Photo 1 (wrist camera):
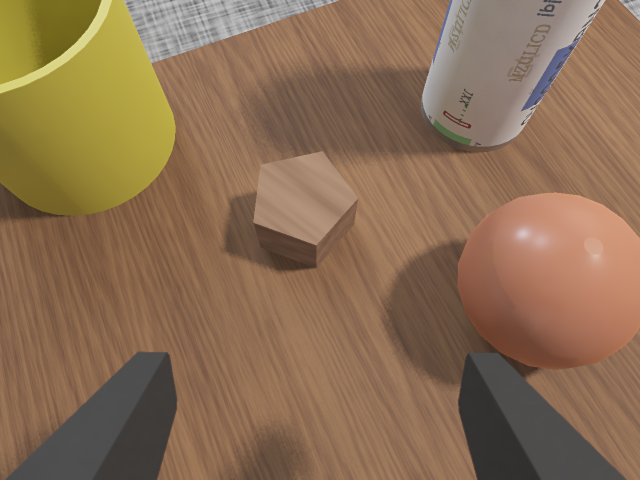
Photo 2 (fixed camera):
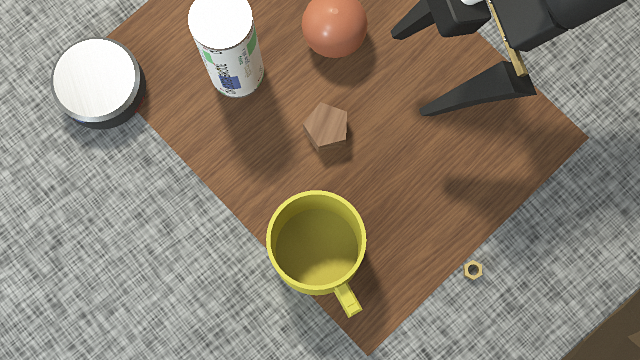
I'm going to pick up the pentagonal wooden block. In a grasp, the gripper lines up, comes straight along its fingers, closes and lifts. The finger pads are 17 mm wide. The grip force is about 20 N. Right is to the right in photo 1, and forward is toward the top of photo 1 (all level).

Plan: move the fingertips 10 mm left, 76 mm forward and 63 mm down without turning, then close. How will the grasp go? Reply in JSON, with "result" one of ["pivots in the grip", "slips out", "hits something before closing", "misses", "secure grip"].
{"result": "secure grip"}
